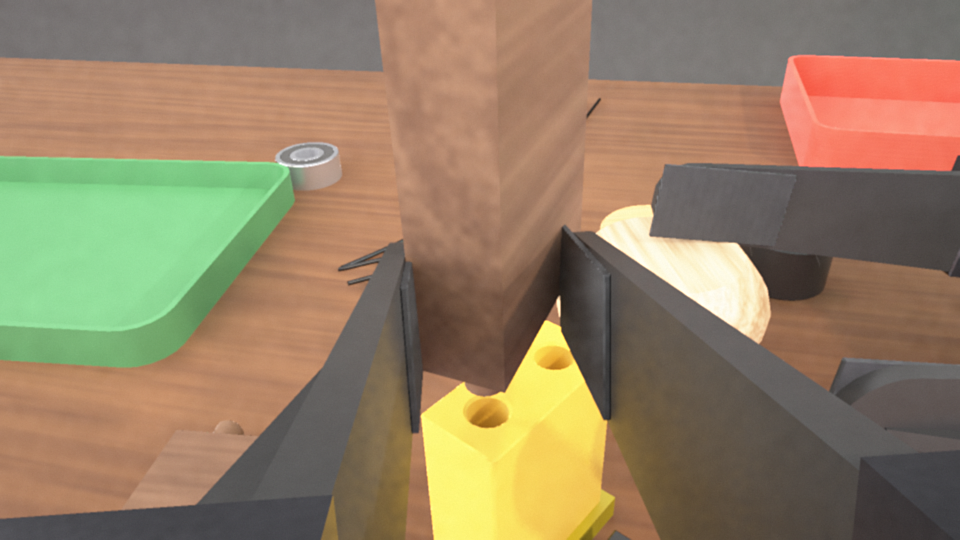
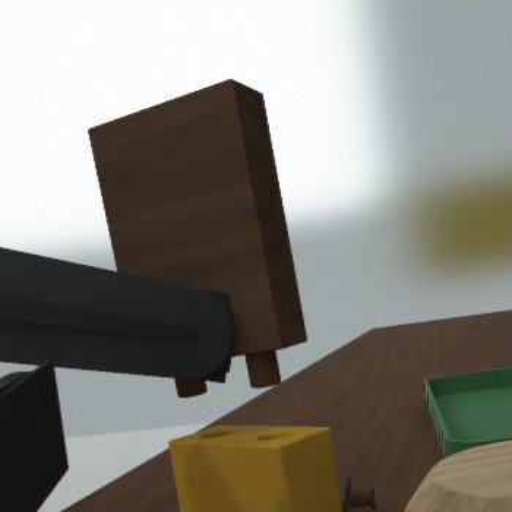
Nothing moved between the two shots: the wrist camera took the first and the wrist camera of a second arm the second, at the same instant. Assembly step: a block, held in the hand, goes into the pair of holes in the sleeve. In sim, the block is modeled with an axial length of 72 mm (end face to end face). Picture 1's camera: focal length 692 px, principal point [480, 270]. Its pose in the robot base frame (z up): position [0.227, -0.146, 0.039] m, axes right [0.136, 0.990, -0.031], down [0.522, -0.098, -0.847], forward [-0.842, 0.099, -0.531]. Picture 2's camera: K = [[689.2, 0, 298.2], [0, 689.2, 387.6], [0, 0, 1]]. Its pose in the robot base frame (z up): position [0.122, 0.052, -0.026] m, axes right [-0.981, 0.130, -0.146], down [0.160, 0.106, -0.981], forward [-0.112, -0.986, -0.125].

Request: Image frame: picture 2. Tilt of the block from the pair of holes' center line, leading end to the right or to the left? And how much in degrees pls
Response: 2° right

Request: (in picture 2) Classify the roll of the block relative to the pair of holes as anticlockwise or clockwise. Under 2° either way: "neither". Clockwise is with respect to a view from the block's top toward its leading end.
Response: anticlockwise

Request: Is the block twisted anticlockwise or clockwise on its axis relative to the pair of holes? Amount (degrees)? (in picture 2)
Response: 18° anticlockwise

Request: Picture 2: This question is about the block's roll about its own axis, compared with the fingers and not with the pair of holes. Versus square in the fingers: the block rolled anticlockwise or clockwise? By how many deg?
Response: 27° clockwise

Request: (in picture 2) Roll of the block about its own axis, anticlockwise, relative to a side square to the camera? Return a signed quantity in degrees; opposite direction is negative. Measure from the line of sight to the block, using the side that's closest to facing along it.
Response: -31

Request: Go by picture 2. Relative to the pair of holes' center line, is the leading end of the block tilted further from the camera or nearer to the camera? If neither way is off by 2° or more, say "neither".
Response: neither

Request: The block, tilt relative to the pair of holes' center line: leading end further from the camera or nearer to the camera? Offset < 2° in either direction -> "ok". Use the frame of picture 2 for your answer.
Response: ok

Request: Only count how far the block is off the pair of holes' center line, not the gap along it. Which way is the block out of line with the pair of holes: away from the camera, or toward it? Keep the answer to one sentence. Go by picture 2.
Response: It is out of line away from the camera.

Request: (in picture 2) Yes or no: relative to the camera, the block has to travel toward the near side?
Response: Yes
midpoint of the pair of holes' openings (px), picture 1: [522, 381]
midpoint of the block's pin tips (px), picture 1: [507, 347]
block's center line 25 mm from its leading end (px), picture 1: [505, 240]
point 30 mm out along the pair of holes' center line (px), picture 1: [522, 260]
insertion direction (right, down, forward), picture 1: [0.03, 0.85, 0.53]
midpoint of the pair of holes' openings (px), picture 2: [245, 434]
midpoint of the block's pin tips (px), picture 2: [228, 390]
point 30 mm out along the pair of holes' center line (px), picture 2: [227, 319]
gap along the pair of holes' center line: 11.6 mm
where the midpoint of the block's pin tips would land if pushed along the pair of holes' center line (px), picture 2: [235, 433]
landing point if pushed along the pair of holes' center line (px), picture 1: [508, 391]

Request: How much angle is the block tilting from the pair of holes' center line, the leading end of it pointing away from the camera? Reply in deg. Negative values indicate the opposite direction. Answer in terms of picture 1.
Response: 2
